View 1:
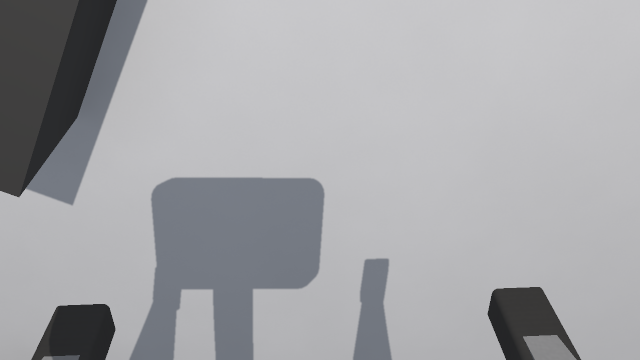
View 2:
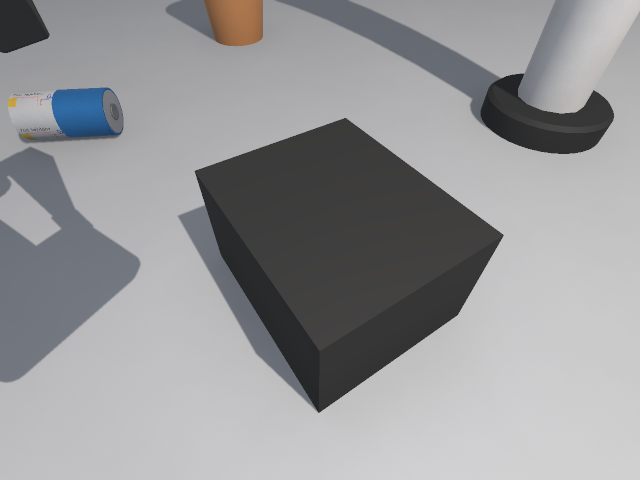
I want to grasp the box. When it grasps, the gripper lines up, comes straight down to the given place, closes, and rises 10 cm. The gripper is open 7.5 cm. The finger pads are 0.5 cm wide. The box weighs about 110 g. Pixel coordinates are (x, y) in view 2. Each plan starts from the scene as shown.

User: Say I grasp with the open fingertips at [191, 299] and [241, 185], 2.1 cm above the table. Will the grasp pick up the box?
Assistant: No.

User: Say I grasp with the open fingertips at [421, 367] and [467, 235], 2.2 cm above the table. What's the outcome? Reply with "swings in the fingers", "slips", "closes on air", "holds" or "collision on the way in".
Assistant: slips

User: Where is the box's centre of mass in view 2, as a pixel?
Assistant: [333, 247]
